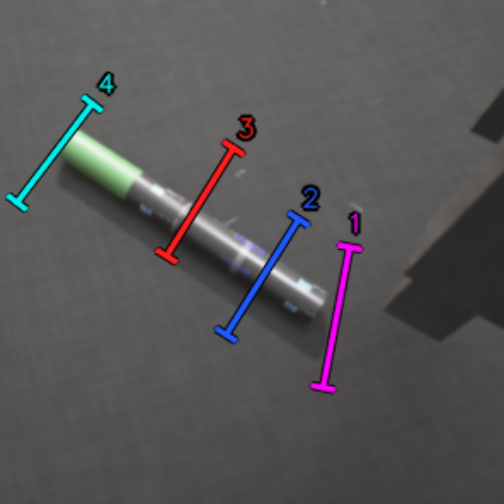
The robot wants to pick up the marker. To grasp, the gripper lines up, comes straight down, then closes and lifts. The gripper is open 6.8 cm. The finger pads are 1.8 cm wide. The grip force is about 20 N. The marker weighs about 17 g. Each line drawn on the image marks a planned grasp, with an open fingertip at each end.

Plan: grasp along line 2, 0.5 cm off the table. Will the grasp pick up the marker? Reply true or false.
true
